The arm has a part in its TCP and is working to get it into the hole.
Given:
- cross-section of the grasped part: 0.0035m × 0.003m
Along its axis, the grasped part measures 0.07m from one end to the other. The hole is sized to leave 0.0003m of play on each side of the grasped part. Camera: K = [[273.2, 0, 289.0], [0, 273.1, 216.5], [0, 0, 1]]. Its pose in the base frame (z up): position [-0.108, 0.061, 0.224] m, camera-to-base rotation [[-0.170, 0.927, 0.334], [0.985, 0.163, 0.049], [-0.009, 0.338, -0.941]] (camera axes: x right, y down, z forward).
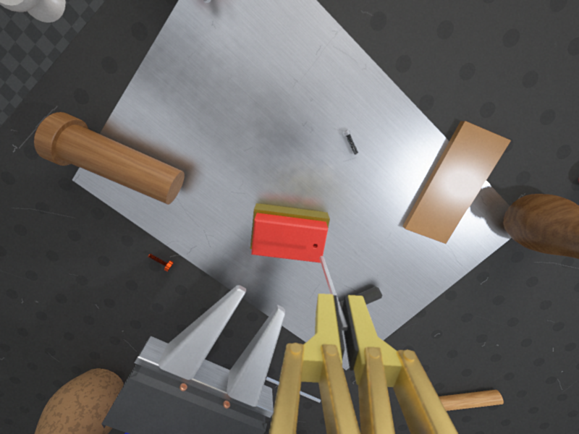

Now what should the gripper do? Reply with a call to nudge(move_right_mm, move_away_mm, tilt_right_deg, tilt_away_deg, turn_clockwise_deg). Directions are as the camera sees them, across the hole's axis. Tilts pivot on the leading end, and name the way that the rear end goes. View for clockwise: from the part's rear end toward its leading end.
nudge(-2.9, -3.9, -3, -3, 5)
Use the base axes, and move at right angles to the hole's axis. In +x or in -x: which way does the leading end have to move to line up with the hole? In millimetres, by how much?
-x, 2.6 mm
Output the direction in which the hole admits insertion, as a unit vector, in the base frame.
[0.00, 0.00, -1.00]
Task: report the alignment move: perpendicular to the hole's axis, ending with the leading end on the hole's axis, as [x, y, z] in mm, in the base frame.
[-2.6, -4.2, 0.0]
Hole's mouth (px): (315, 246)
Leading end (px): (321, 257)
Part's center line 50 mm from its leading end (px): (336, 302)
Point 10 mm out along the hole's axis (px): (316, 252)
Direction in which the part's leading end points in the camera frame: [-0.06, -0.37, 0.93]
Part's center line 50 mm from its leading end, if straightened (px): (330, 300)
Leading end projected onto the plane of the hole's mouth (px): (319, 249)
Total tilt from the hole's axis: 4°
